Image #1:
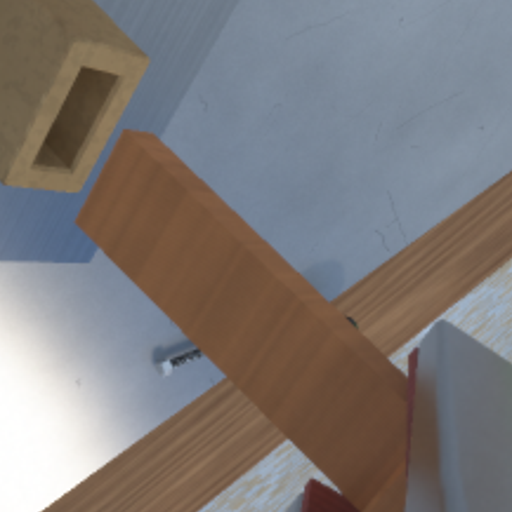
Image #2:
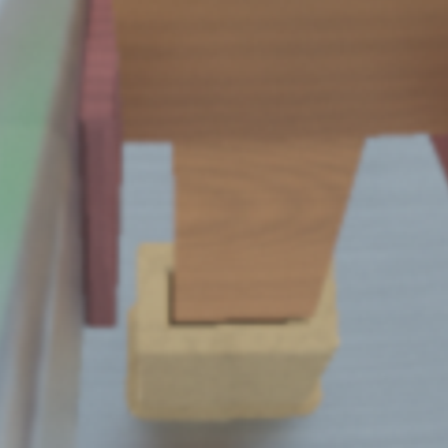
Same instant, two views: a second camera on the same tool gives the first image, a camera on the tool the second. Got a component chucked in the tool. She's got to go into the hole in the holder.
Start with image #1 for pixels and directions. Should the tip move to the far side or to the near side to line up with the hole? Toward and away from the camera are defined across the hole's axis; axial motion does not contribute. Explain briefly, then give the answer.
Image #1: tip at (113, 177), hole at (77, 122)
Image #2: tip at (243, 295), hole at (236, 297)
Let g be the gap along the axis, d the offset away from image #1's camera, and s the offset to the right in image #1
s ≈ -1.7 mm
In image #1 it looks 8.7 mm out along the axis: 0.77 g + 0.63 d = 8.7
In image #2 it looks 0.4 mm out along the axis: 0.28 g + 0.93 d + 0.25 s = 0.4
Solving: g = 14.0 mm, d = -3.3 mm
Final answer: Far side

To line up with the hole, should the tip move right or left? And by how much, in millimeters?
1.7 mm right

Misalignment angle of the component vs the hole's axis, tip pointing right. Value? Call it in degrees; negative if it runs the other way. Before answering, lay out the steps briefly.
Tip at (113, 177)
50 mm back along its center line: (346, 407)
If it were straight, that would be at (331, 414)
The difference has a component of 15.3 px right
At about 7.33 px/mm, that's 15.3 / 7.33 = 2.1 mm
Its rear end leans asin(2.1 / 50) = 2° that way, so its tip points left
Final answer: -2

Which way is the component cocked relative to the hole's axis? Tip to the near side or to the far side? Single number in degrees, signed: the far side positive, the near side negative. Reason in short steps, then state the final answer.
If it were straight, the component would be seen about 54° from end-on
It's seen about 56° from end-on
Its rear end leans 56 - 54 = 2° to the far side, so its tip points to the near side
Final answer: -2
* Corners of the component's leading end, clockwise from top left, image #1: (123, 128), (153, 132), (103, 223), (74, 222)
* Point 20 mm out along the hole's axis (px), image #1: (155, 206)
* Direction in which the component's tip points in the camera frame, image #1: [-0.70, -0.69, 0.20]
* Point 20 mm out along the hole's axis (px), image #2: (246, 250)
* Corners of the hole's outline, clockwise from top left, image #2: (168, 271), (302, 268), (305, 322), (168, 325)
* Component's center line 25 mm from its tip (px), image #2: (254, 214)
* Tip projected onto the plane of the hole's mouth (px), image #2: (236, 324)
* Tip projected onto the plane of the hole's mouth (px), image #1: (58, 118)

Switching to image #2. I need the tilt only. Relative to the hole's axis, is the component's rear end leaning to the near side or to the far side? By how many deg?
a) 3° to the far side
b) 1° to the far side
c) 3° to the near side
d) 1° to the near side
a
